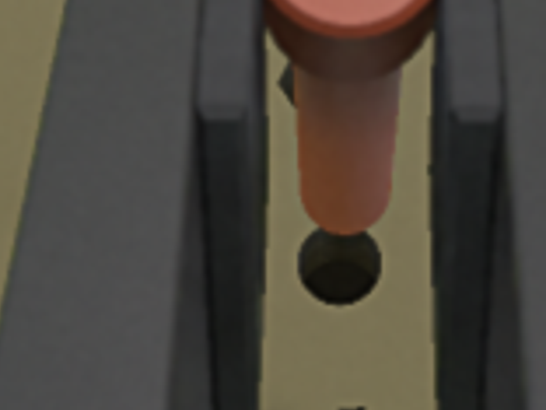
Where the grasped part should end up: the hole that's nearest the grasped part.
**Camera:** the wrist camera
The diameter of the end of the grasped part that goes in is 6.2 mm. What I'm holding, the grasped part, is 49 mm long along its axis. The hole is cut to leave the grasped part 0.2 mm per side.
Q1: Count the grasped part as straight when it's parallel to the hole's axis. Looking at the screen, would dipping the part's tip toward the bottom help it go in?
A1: No
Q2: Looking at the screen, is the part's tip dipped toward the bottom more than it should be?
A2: Yes
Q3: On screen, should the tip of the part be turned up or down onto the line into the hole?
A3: up
